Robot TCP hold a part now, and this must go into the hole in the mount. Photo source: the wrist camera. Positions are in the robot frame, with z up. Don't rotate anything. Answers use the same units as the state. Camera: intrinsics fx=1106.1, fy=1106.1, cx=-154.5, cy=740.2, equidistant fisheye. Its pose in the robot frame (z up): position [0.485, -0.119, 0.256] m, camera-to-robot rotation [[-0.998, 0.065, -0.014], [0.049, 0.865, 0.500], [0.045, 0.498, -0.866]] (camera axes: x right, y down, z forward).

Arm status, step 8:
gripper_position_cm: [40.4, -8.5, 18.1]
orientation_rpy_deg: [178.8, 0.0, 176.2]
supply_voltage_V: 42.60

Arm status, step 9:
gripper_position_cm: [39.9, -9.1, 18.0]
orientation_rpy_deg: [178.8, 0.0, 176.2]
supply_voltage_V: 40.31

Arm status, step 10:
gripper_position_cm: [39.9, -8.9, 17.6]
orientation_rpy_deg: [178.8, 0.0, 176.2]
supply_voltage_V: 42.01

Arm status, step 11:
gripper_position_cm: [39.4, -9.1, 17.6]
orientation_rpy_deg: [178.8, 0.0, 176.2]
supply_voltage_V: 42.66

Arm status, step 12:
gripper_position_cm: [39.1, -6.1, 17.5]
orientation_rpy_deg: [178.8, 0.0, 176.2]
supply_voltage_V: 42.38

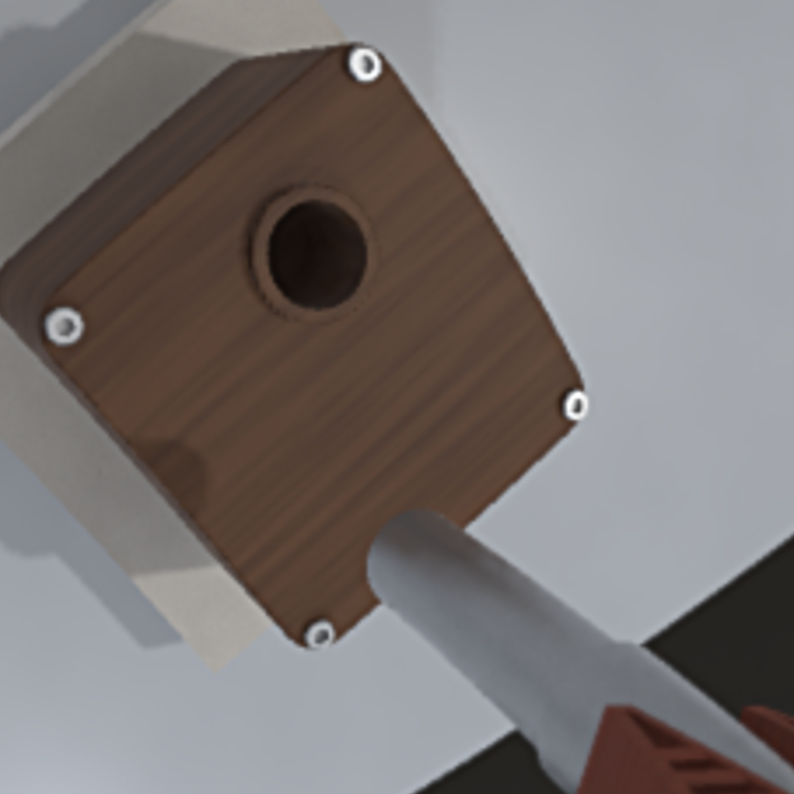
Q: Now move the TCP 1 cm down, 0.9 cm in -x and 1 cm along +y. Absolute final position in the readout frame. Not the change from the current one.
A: [38.2, -5.1, 16.5]

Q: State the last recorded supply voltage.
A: 42.38 V
